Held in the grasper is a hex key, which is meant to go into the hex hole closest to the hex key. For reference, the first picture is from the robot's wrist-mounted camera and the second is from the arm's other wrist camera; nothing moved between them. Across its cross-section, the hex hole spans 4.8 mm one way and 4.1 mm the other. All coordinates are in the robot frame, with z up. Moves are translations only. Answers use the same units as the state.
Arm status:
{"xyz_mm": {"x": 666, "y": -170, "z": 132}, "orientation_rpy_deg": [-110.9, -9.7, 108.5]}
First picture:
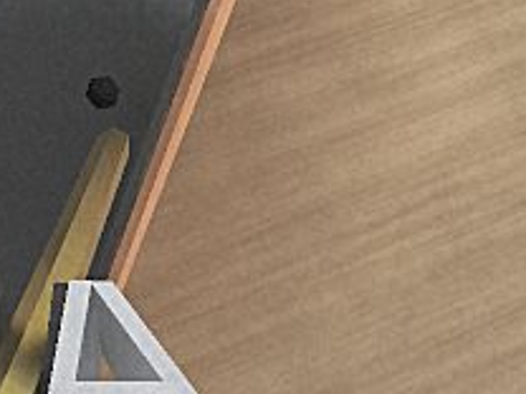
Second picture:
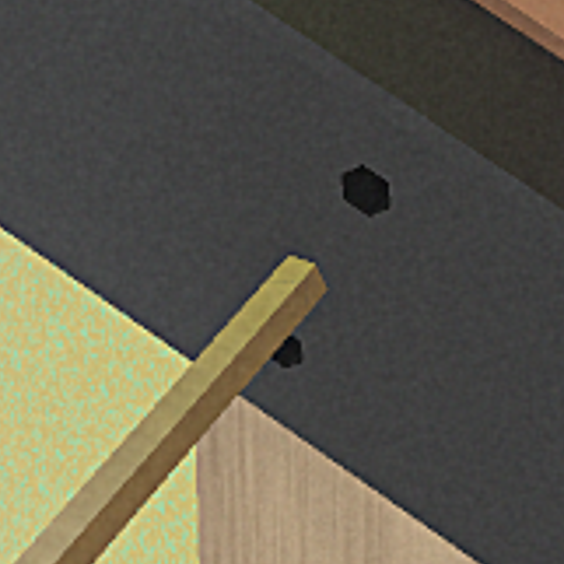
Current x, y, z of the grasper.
{"x": 666, "y": -170, "z": 132}
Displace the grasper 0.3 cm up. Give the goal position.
{"x": 666, "y": -170, "z": 135}
